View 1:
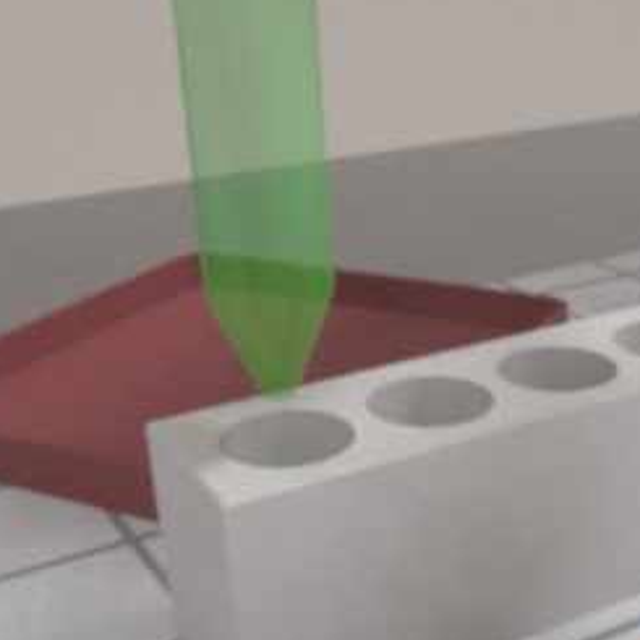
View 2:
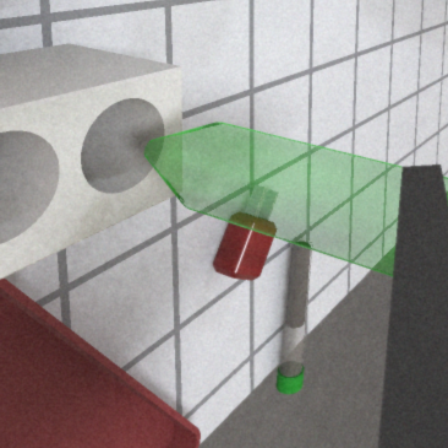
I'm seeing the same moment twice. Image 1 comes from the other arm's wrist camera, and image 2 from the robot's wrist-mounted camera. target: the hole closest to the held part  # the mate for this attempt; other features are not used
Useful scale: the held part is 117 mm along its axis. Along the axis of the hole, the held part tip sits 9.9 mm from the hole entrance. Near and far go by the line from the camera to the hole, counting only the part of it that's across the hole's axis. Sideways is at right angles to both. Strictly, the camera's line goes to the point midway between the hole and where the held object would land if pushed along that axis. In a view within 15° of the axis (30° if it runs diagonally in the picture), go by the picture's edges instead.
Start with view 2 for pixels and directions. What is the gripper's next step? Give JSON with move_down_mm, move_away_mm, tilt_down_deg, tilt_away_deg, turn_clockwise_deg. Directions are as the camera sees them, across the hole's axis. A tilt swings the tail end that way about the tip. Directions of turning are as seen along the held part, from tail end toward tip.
{"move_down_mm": 1.0, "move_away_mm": -0.8, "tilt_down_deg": 0, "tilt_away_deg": 0, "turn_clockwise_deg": 0}
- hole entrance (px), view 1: [287, 437]
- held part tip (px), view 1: [278, 395]
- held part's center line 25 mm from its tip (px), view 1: [268, 275]
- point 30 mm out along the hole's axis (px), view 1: [275, 298]
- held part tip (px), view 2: [152, 149]
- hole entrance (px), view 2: [125, 145]
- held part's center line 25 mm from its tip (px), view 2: [218, 168]
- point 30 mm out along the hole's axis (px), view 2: [201, 167]
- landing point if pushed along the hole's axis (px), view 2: [129, 142]
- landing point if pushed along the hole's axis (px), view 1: [282, 439]
